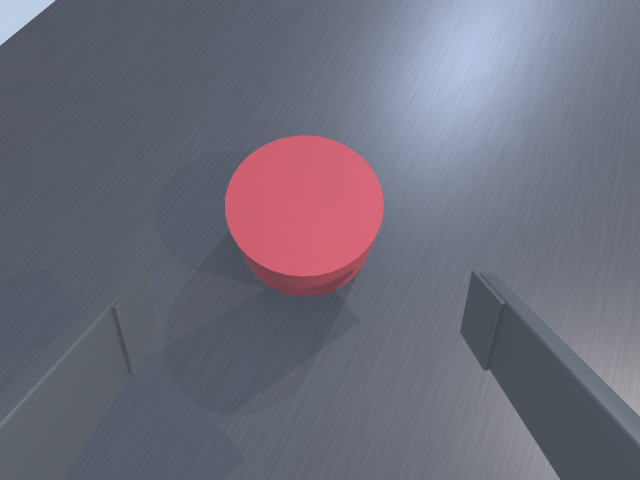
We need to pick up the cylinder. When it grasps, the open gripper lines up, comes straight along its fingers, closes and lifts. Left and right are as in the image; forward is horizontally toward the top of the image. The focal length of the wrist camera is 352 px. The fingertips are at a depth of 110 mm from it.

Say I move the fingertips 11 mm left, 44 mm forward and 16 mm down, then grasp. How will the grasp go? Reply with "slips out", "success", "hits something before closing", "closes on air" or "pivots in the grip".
success

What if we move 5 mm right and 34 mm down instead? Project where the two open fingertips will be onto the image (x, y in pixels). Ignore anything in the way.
(202, 323) and (443, 320)

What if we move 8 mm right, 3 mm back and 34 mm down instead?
(207, 330) and (450, 327)

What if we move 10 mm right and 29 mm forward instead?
(198, 219) and (480, 218)

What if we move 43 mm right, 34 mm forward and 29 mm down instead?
(298, 240) and (524, 239)
